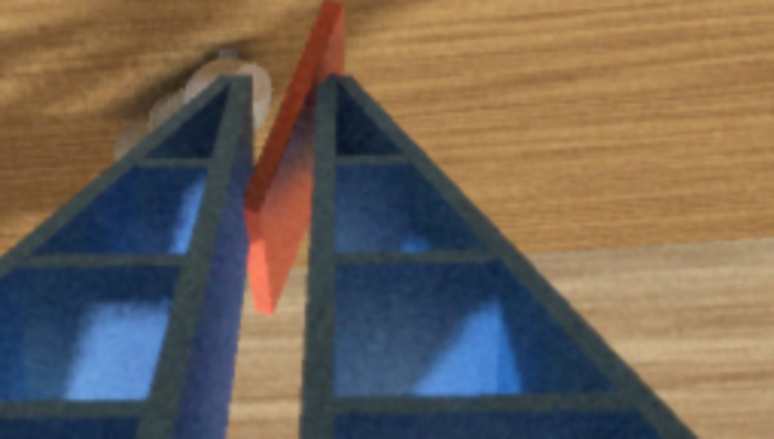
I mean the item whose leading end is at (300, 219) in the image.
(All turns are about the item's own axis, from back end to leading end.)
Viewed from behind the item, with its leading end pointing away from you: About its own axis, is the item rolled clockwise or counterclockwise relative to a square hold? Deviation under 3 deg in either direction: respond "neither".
clockwise

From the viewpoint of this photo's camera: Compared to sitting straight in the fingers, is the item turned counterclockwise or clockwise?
clockwise
